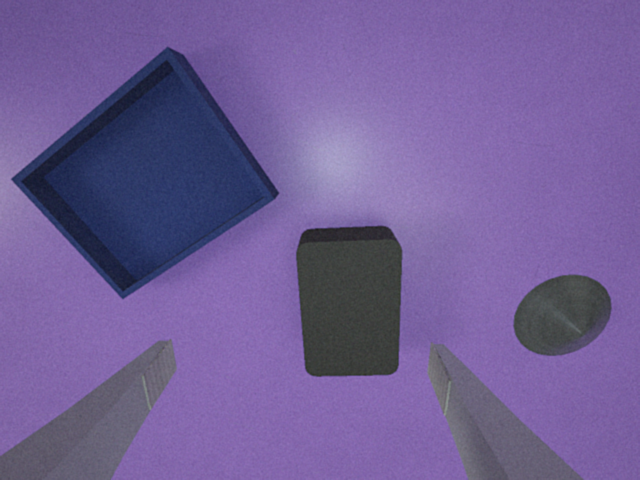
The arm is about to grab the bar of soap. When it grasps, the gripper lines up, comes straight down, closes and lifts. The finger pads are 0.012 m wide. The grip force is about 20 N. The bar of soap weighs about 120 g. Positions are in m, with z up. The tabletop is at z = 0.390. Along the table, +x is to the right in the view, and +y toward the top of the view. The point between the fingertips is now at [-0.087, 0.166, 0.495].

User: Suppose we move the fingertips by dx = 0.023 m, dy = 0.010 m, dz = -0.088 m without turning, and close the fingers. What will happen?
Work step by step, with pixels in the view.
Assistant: Open fingertips: [278, 241] and [427, 242]
Their height above the table: 0.018 m
Way in: clear.
The fingers overlap it by 0.009 m from their tips.
Width at the pads: 0.058 m
Once gripped, the pads press on it head-on.
Weight: about 120 g
Center of mass: [349, 302], 0.043 m horizontally from the middle of where it's gripped
The pads can hold that.
Answer: It's held firmly, and lifts cleanly.
